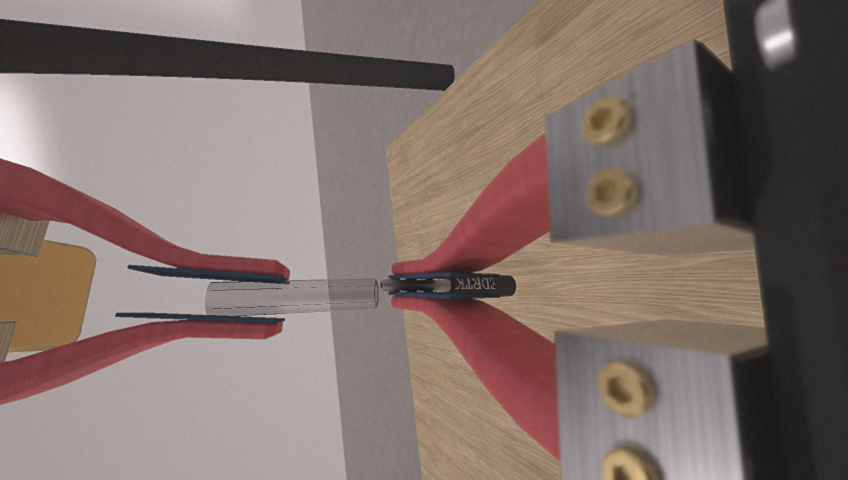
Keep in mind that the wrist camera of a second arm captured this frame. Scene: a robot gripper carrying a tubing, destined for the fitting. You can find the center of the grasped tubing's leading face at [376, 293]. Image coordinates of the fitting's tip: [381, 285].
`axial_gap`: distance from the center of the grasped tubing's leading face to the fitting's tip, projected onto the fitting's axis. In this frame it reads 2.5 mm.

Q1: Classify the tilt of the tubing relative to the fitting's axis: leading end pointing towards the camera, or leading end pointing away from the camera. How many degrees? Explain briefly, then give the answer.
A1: If it were straight, the tubing would be seen about 70° from end-on
It's seen about 81° from end-on
Its back end leans 81 - 70 = 11° away from the camera, so its leading end points towards the camera
Answer: Towards, 11°
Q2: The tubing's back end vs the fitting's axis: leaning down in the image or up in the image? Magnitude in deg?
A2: Down, 2°
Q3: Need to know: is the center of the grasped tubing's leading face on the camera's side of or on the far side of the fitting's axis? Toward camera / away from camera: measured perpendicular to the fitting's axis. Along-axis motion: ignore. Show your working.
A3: Leading end at [376, 293], fitting at [381, 285]
Gap along the axis ≈ 2.5 mm
Pushed straight on, it lands at [385, 293]
Its miss has a component of 3.6 px towards the camera
Scale that way ≈ 1.25 px/mm
Offset = 3.6 / 1.25 = 2.9 mm
Answer: Camera's side
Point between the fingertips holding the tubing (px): [283, 300]
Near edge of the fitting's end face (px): [383, 284]
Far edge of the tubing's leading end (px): [374, 293]
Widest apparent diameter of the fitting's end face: 11 px
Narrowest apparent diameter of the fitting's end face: 4 px
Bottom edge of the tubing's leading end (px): [376, 309]
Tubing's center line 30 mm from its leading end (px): [255, 298]
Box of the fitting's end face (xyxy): [379, 279, 383, 290]
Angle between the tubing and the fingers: 6°
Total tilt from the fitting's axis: 11°
